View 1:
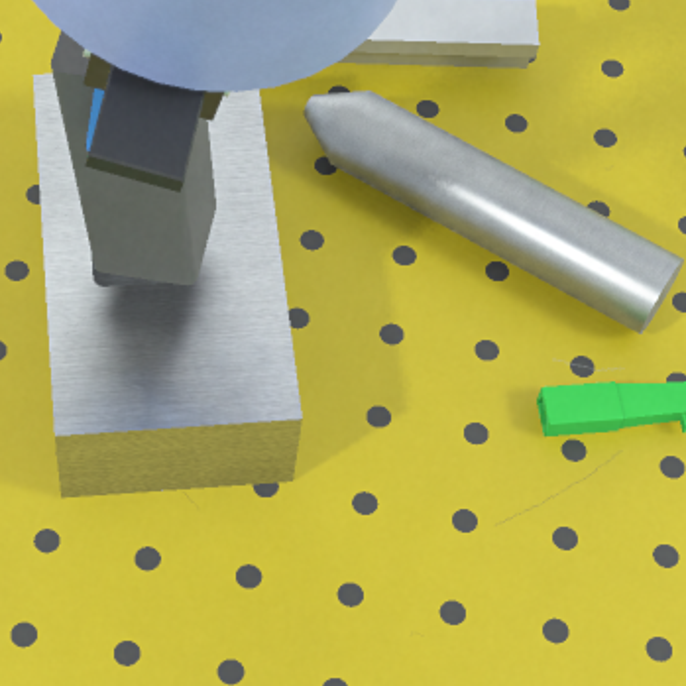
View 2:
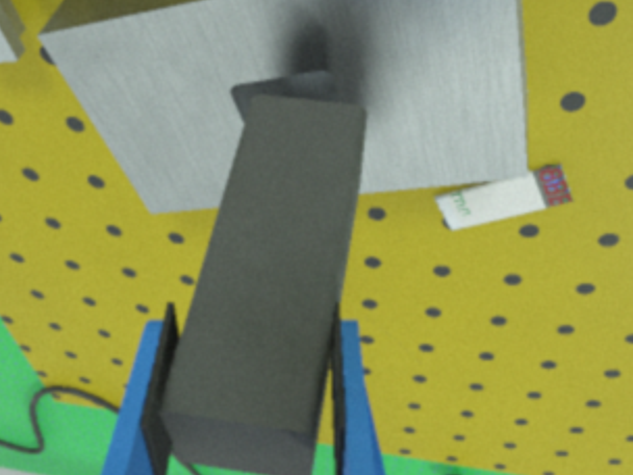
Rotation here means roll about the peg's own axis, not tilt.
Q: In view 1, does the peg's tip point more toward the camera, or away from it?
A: Away
